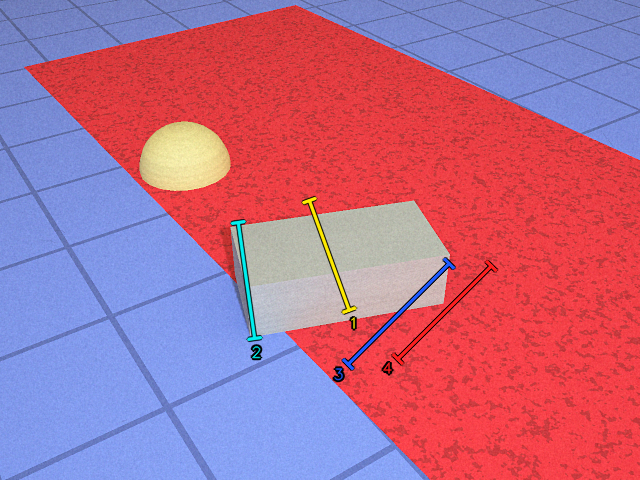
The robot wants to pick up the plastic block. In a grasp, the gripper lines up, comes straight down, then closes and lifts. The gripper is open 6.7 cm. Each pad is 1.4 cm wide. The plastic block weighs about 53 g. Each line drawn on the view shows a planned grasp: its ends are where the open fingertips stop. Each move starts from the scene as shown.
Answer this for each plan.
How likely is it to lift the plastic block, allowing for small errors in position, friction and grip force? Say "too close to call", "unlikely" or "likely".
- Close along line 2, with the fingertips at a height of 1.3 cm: likely
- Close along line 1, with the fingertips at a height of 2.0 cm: likely
